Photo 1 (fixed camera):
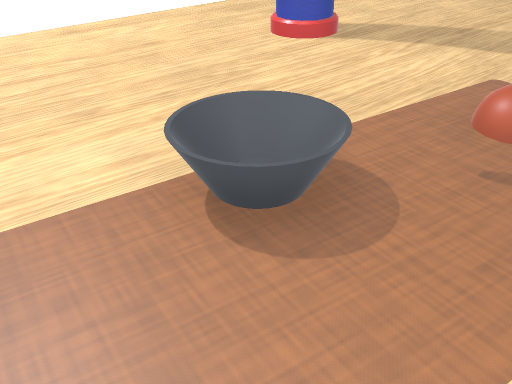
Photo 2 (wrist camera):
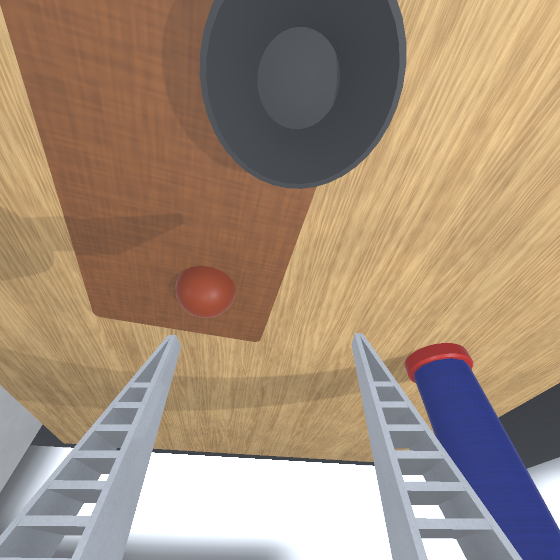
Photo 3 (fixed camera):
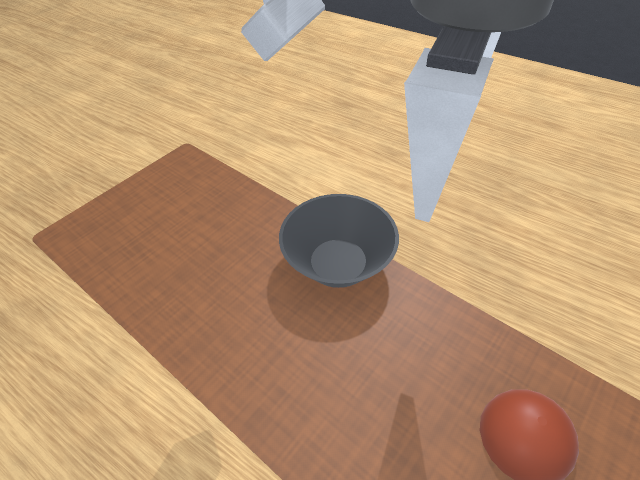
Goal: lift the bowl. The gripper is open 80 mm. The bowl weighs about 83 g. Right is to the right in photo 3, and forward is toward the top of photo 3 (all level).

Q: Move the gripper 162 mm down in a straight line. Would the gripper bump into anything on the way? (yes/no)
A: yes
